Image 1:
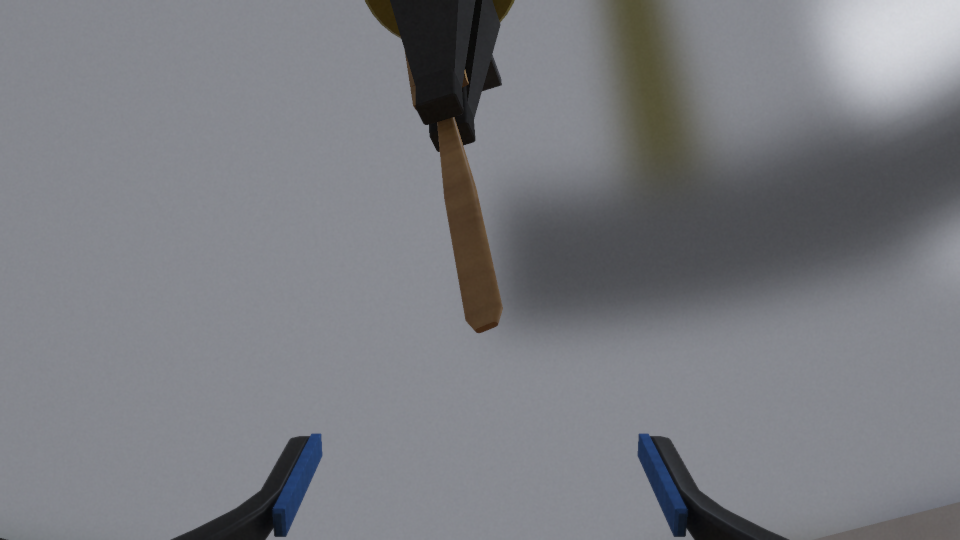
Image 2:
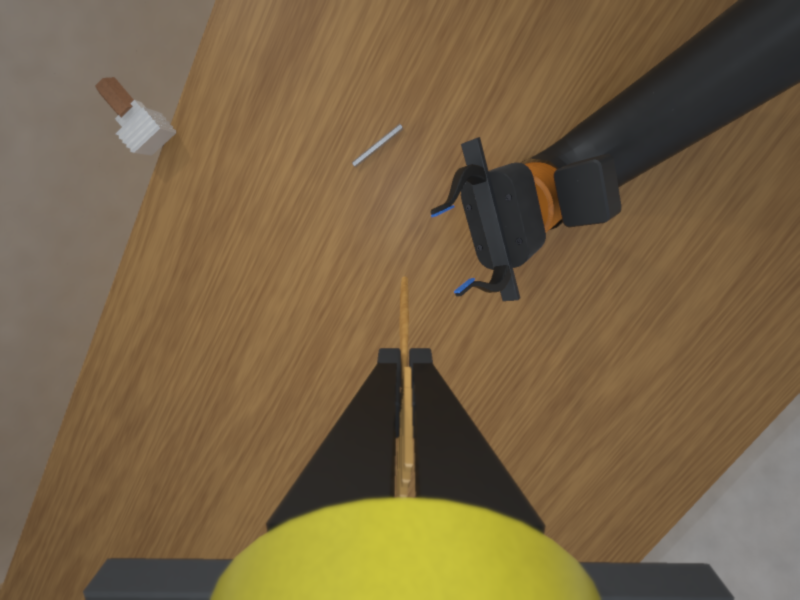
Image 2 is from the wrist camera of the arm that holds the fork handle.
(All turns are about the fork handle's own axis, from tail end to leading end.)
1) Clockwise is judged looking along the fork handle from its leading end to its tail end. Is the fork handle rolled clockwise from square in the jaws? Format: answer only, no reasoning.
no
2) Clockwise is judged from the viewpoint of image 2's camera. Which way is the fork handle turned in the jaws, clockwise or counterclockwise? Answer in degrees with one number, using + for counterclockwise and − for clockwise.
-7
